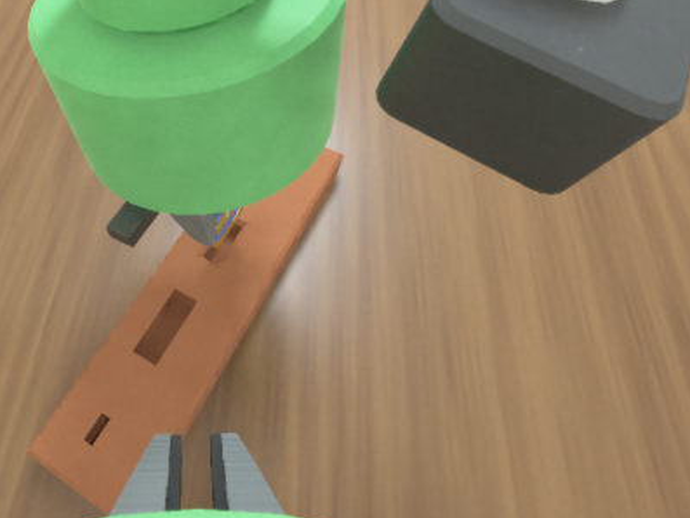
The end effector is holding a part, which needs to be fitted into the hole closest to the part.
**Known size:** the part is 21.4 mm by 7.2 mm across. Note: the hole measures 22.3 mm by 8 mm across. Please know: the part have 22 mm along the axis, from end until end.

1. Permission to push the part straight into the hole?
Yes. It's lined up and straight, so push it straight in.
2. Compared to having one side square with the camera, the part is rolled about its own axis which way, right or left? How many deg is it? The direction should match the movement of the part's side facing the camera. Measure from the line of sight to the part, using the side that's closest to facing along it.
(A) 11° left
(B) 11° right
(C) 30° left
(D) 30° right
C
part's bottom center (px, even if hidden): (223, 226)
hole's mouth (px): (222, 239)
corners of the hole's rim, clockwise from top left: (227, 217), (243, 225), (217, 263), (202, 255)
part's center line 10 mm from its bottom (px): (223, 214)
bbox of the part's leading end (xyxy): [205, 207, 239, 247]
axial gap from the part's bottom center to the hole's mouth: 11.5 mm
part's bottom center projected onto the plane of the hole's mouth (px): (223, 240)
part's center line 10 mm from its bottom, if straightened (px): (223, 214)
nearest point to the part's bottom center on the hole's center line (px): (222, 226)
